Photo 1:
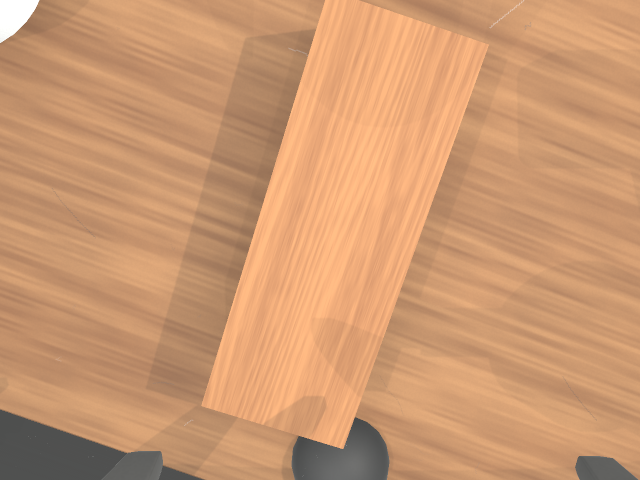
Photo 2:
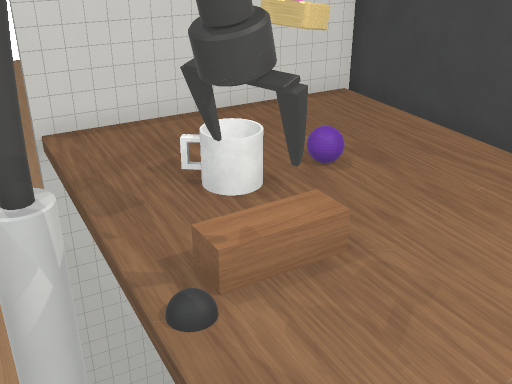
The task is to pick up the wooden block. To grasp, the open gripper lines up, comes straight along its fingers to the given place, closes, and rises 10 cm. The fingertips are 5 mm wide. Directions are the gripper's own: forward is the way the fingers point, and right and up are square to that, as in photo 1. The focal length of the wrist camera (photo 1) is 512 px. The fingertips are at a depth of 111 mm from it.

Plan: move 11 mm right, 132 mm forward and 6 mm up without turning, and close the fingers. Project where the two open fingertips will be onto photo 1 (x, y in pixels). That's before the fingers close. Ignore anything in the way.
(272, 211) and (473, 213)

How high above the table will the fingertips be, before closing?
12 mm

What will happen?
A finger hits the wooden block on the way in.

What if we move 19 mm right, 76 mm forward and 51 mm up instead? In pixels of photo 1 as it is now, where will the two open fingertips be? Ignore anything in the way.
(273, 141) and (563, 143)

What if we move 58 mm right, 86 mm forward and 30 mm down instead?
(381, 341) and (611, 343)

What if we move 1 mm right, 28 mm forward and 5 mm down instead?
(199, 387) and (530, 391)
